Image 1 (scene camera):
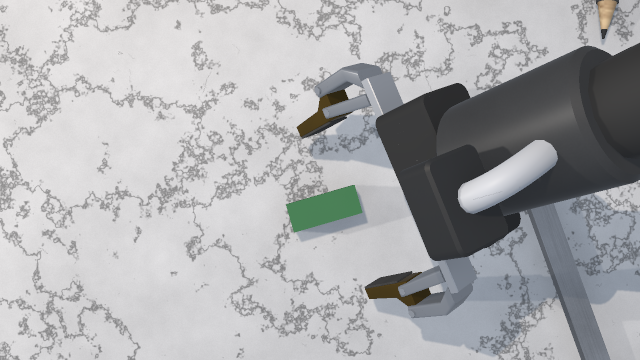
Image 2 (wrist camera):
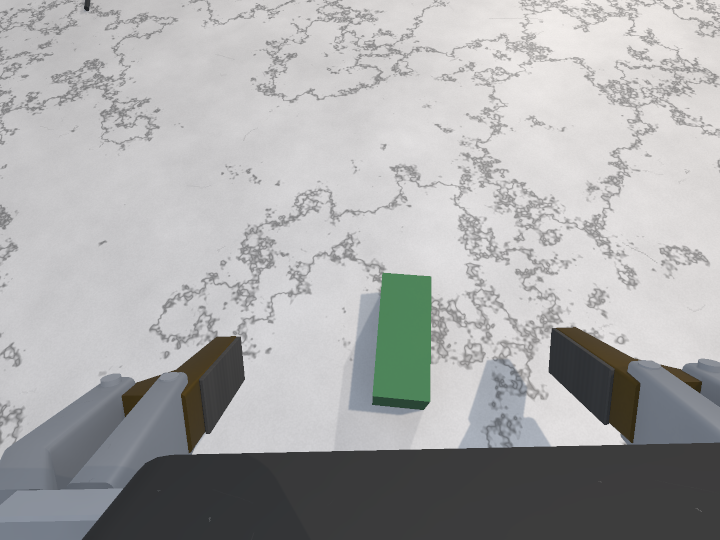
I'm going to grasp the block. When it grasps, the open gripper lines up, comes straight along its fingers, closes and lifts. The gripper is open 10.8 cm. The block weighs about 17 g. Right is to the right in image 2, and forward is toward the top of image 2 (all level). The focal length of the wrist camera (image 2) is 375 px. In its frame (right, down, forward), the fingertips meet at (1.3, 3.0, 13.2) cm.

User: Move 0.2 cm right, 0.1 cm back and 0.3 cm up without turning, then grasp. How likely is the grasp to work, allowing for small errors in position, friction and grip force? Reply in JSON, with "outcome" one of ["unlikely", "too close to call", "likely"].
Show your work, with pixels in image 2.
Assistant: Open fingertips: (247, 357) and (561, 349)
Their height above the table: 2.9 cm
Way in: clear.
Between the pads: nothing. They close 0.6 cm short of it.
Answer: {"outcome": "unlikely"}

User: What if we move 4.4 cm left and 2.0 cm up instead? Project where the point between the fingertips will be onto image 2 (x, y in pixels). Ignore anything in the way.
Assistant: (256, 336)

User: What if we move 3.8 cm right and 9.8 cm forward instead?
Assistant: (466, 150)

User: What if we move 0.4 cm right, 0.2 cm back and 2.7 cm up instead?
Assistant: (413, 333)

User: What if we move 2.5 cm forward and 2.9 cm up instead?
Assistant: (397, 251)
